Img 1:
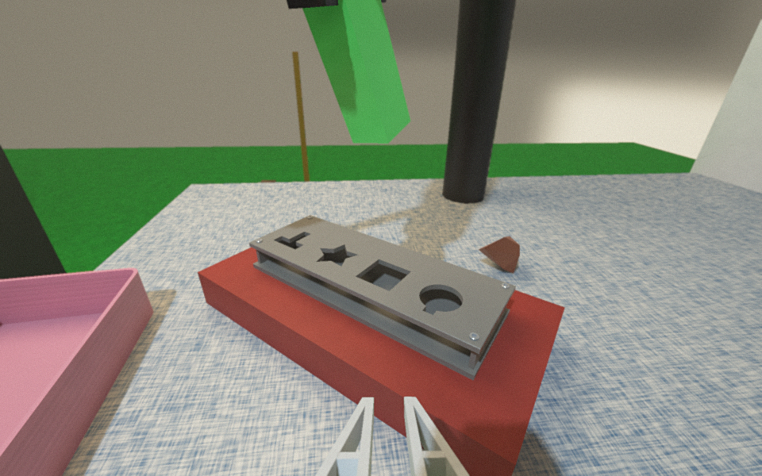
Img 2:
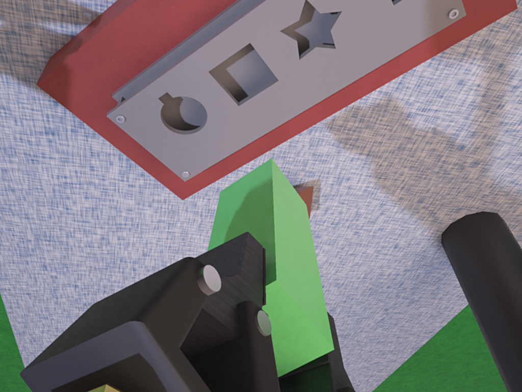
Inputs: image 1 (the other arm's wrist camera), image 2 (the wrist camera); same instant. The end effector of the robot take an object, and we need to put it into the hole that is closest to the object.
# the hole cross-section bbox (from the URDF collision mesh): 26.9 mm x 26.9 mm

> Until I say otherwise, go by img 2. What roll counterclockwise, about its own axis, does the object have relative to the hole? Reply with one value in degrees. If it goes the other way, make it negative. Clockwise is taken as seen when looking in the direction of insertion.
0
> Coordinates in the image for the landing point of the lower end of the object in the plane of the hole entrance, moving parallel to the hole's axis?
(249, 72)
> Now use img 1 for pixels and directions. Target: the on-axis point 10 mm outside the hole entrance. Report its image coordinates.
(384, 261)
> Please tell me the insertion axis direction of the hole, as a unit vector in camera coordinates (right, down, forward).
[-0.02, 0.88, 0.47]
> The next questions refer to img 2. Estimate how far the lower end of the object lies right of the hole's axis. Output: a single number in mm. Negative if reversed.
3
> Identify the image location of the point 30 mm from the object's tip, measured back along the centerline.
(263, 238)
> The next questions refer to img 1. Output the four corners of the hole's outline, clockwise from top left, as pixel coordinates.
(355, 276), (378, 259), (411, 271), (389, 291)
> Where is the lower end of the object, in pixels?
(381, 132)
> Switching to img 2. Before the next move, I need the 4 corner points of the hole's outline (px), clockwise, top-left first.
(208, 71), (250, 42), (278, 80), (238, 106)
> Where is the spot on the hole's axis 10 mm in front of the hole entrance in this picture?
(245, 86)
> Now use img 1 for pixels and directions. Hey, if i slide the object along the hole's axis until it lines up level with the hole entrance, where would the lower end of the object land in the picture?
(379, 272)
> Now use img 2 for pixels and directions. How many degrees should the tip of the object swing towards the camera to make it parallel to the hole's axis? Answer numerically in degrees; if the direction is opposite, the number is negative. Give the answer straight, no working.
21
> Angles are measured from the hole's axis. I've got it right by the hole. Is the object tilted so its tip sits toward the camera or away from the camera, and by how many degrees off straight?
Tip away from the camera, 21°
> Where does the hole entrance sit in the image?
(244, 76)
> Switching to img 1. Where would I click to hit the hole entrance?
(383, 273)
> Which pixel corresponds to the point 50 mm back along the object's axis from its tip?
(349, 29)
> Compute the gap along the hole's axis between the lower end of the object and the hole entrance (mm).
92 mm
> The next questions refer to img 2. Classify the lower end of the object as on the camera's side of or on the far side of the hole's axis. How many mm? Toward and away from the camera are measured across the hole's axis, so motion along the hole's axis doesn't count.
Camera's side, 2 mm
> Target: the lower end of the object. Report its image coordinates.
(263, 198)
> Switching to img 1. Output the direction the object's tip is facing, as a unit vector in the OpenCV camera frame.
[0.29, 0.73, 0.62]
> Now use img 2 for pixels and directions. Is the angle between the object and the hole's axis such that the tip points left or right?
Right
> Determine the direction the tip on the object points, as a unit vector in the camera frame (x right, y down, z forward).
[0.01, -0.43, 0.90]
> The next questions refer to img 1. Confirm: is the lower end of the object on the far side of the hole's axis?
Yes
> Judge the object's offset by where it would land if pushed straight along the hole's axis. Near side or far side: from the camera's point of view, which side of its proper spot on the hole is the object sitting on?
Far side
